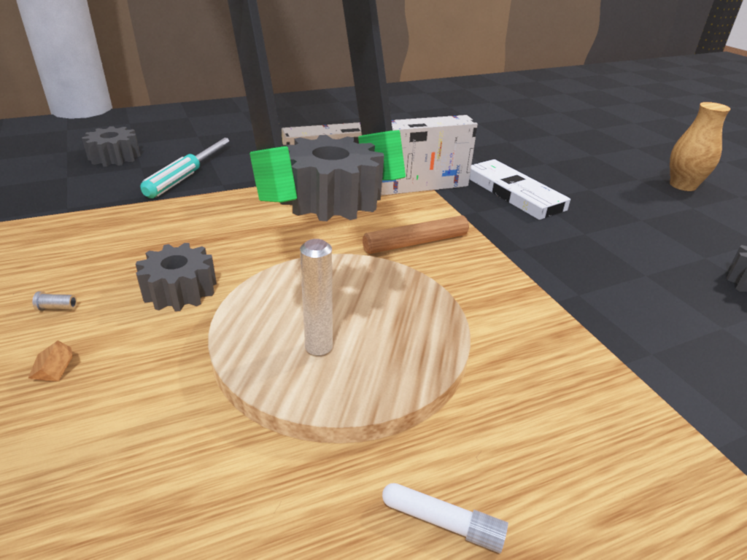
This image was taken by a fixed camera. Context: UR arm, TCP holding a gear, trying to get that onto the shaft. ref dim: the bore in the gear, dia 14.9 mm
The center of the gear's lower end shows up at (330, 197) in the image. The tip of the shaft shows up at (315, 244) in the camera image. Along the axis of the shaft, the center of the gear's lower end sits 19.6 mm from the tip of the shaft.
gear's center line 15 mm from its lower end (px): (330, 163)
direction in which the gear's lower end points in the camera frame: [-0.06, 0.83, 0.56]
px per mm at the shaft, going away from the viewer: 1.2
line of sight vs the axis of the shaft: 58°
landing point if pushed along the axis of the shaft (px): (330, 237)
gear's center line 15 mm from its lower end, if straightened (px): (329, 163)
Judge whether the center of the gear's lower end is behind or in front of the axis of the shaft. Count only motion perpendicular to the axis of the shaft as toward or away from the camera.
behind
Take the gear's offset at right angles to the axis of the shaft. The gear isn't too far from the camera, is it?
Yes, it is.
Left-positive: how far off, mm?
-6 mm
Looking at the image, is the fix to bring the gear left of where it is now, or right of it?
The fix is to bring it left.
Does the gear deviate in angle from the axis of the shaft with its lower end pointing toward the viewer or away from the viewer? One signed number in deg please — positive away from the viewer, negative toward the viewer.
-1
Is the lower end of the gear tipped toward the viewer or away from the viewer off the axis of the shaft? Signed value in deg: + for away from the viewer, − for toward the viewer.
-1
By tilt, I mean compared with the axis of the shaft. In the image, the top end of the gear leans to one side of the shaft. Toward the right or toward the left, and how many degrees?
Toward the right, 2°
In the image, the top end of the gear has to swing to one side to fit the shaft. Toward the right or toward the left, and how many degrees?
Toward the left, 2°
